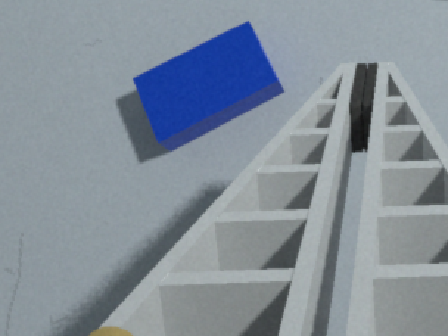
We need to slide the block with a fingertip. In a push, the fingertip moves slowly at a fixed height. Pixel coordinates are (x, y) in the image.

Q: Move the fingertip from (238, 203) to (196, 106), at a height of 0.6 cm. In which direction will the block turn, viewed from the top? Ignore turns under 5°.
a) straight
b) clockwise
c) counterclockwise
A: b
